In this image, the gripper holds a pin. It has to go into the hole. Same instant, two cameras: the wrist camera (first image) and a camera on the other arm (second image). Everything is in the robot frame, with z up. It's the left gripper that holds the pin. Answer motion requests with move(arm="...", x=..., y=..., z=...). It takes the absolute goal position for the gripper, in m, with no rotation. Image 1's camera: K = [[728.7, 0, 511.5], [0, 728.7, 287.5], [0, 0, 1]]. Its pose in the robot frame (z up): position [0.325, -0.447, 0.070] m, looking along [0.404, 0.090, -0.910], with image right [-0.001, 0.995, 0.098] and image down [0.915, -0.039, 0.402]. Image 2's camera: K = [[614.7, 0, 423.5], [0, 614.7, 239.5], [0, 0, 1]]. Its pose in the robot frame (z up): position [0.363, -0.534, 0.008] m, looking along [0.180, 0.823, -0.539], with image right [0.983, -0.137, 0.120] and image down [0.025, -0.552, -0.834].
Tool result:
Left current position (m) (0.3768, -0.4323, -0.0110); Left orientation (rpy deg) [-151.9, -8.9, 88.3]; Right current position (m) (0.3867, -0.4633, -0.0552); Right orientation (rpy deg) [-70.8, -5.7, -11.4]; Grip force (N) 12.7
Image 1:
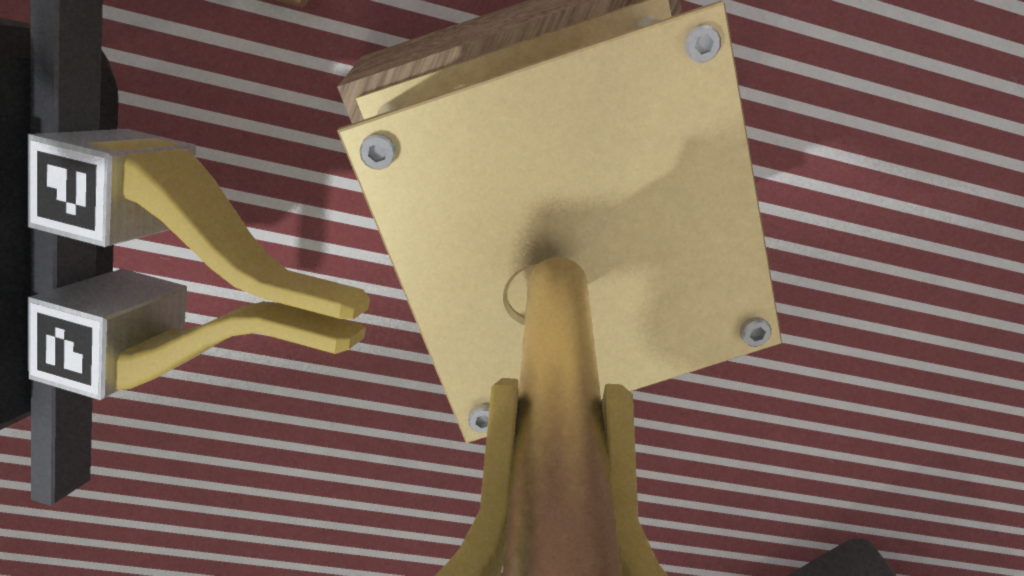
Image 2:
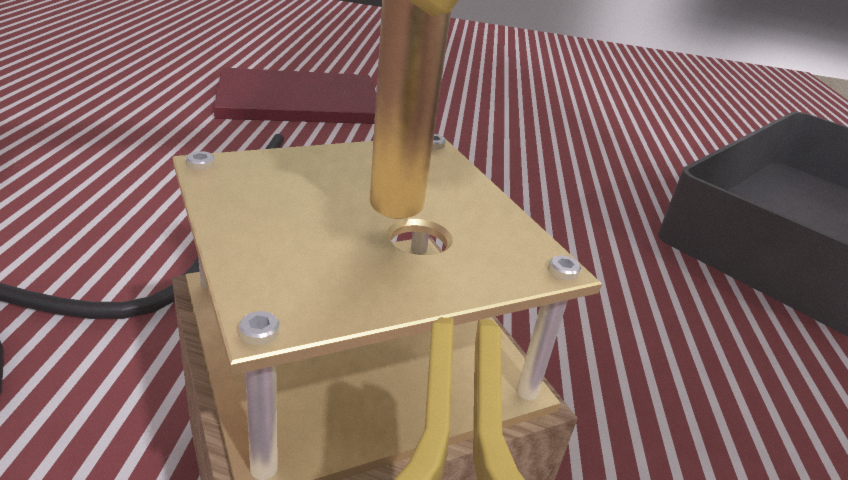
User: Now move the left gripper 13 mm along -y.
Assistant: move(arm="left", x=0.3768, y=-0.4453, z=-0.0110)

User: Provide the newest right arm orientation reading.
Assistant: [-70.8, -5.7, -11.4]
